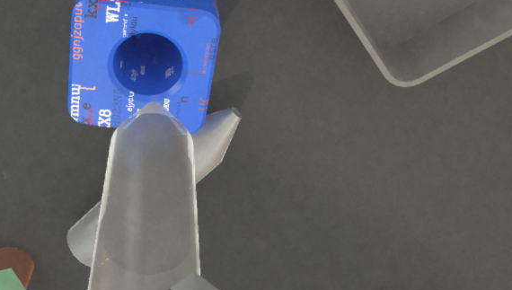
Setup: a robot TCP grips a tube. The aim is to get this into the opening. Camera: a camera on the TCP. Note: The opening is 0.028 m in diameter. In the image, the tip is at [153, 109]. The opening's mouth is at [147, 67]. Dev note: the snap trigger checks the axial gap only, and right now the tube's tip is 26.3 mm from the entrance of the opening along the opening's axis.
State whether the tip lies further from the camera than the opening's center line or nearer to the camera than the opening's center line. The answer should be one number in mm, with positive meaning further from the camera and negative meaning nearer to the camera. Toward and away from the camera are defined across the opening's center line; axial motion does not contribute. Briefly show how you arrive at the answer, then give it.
Tip at [153, 109], opening at [147, 67]
Gap along the axis ≈ 26.3 mm
Pushed straight in, it lands at [155, 75]
Its miss has a component of 7.6 px further from the camera
Scale that way ≈ 2.24 px/mm
Offset = 7.6 / 2.24 = 3.4 mm
Answer: +3.4
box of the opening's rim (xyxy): [112, 34, 183, 97]
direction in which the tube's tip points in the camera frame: [0.01, -0.49, 0.87]
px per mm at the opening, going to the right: 2.5
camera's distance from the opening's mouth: 24.5 cm
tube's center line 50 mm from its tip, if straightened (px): [149, 199]
